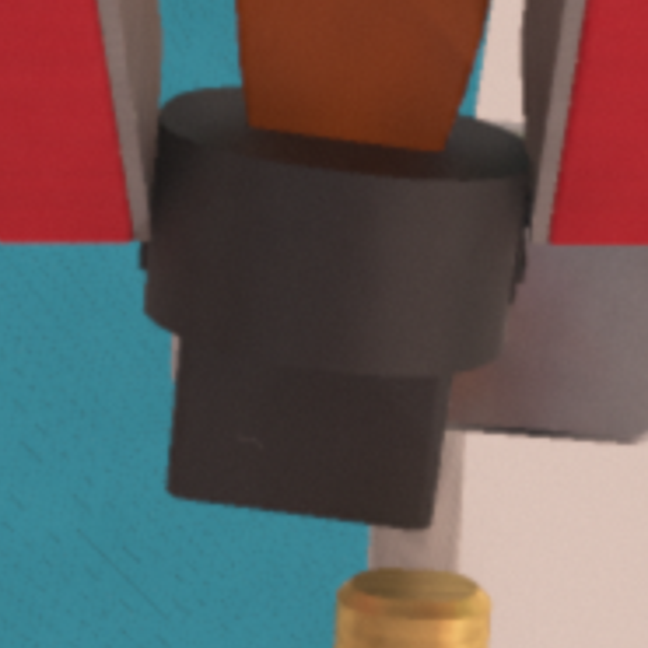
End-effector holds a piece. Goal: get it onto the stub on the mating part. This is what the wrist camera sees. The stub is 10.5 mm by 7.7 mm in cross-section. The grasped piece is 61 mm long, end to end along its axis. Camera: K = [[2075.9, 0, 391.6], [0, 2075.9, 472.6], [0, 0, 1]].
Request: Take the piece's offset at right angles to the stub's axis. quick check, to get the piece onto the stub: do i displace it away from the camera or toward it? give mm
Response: toward the camera, 12.2 mm
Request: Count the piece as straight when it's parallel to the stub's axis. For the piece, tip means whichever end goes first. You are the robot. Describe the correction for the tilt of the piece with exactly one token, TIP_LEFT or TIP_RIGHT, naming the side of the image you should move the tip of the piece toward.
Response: TIP_RIGHT
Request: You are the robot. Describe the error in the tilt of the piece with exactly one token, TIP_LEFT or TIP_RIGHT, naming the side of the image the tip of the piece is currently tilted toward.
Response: TIP_LEFT
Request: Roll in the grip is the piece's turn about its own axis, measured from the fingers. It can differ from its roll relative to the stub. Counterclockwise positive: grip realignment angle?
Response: +4°
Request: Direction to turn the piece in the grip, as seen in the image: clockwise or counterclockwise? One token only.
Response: counterclockwise
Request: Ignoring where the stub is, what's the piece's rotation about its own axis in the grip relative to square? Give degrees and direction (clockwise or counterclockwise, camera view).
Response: 4° clockwise
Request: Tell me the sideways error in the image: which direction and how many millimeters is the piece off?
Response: Left, 7.8 mm
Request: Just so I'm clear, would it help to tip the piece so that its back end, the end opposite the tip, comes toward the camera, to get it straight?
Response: No
